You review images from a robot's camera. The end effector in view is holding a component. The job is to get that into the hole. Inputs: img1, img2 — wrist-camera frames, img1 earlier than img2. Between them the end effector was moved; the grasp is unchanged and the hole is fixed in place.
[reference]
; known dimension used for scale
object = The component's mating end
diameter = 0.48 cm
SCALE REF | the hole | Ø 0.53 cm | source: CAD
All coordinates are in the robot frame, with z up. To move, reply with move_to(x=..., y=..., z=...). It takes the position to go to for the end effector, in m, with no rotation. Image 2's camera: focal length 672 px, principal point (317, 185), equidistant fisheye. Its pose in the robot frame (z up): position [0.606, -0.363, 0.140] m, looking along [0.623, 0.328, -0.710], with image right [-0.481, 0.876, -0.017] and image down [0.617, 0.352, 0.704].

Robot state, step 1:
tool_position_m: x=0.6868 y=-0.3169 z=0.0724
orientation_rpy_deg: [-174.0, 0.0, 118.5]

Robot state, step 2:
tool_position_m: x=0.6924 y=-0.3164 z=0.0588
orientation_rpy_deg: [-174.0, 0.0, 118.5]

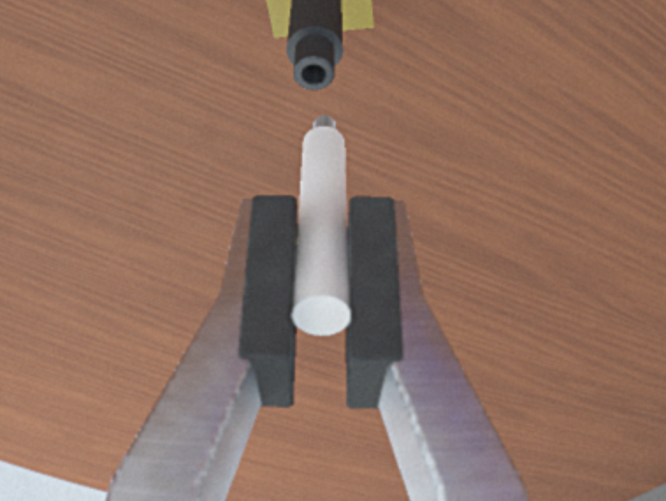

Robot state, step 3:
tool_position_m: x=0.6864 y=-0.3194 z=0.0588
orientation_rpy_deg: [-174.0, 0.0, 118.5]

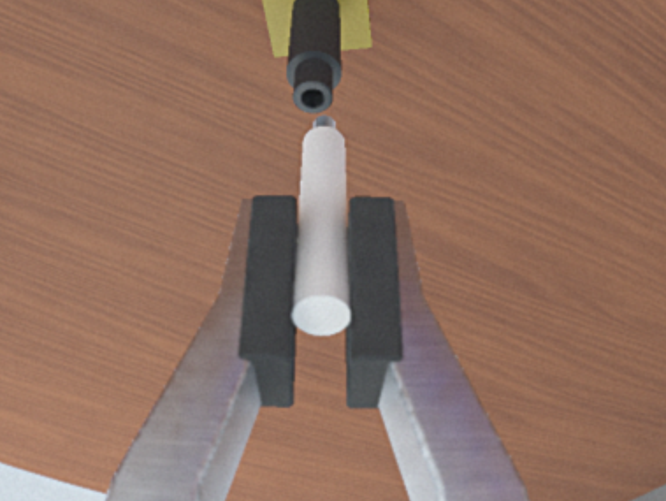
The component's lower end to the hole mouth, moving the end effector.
move_to(x=0.6844, y=-0.3235, z=0.0544)
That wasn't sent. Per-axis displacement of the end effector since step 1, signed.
x=-0.0004 y=-0.0025 z=-0.0136
